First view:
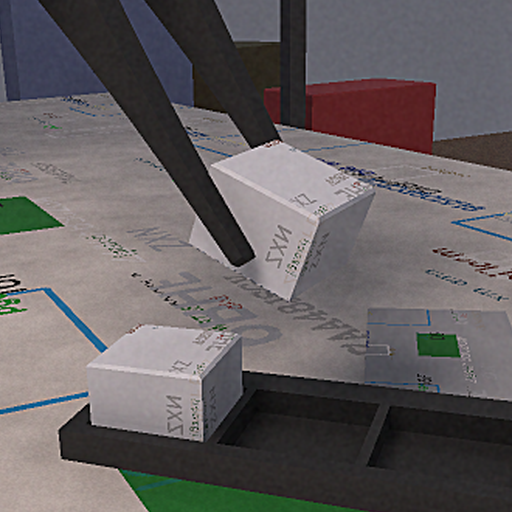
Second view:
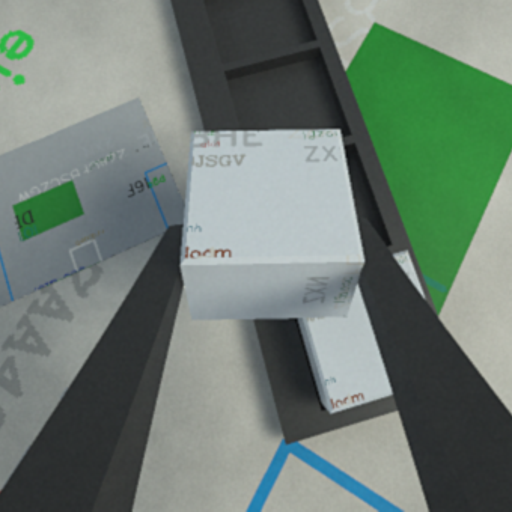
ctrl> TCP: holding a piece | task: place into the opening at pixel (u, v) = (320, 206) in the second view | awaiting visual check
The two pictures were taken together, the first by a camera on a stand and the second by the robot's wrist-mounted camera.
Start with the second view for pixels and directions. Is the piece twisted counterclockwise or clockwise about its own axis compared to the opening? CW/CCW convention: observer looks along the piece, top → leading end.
clockwise
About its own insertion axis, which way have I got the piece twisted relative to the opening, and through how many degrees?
Clockwise, through 14 degrees.
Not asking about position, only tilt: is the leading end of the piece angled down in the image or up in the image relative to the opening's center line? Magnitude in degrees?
down, 22°
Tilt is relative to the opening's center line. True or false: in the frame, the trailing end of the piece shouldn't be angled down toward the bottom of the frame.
False
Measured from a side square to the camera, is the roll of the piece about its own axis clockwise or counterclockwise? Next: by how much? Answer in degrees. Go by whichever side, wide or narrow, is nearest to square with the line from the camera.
counterclockwise, 4°
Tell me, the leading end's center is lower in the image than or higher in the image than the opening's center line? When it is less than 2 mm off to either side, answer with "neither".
lower
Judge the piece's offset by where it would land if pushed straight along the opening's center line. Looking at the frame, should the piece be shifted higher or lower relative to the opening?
Higher
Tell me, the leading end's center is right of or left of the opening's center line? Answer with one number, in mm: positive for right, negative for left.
-18.2
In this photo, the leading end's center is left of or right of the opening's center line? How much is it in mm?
left, 18.2 mm
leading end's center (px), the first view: [268, 256]
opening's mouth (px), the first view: [301, 423]
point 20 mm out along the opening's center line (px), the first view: [301, 358]
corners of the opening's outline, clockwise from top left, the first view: [256, 388], [379, 404], [354, 464], [216, 443]
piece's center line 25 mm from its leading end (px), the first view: [294, 181]
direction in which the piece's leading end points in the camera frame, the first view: [-0.22, 0.78, 0.59]
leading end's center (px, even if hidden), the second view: [266, 252]
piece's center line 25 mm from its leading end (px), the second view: [268, 192]
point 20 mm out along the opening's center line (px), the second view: [326, 190]
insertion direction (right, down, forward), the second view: [0.03, 0.34, 0.94]
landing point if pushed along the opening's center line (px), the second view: [267, 272]
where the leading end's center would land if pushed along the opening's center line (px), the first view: [268, 384]
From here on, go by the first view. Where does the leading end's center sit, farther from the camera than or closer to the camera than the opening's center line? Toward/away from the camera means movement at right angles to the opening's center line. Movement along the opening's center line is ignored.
farther
